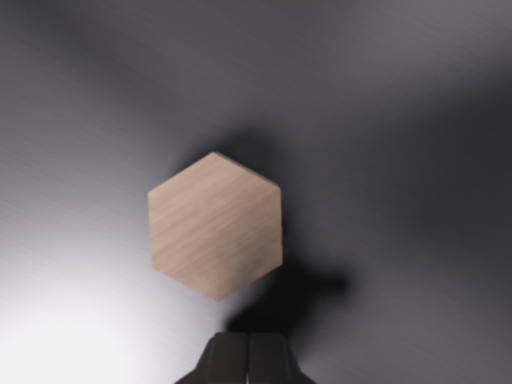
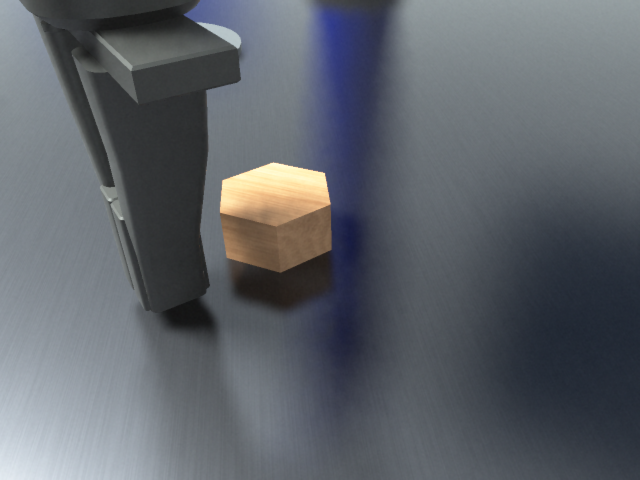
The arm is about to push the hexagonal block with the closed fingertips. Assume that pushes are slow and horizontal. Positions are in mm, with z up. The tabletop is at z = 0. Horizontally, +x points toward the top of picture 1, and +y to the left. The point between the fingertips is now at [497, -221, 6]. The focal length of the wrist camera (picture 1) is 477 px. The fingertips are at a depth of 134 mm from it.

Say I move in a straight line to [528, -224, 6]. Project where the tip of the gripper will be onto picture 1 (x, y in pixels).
[258, 255]

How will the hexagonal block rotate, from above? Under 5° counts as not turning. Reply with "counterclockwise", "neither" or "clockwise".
counterclockwise

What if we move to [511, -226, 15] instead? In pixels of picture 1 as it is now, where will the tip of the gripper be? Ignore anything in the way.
[267, 328]
